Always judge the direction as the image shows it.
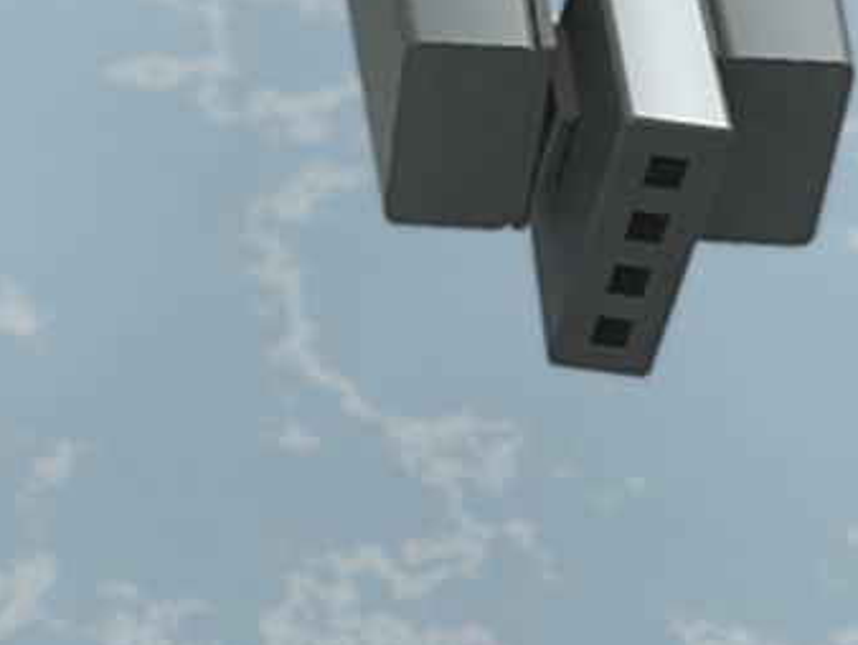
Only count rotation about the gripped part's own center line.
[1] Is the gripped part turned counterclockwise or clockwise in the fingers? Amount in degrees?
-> Clockwise, 6.0°
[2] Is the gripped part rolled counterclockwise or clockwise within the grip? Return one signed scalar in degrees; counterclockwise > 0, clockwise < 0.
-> -6.0
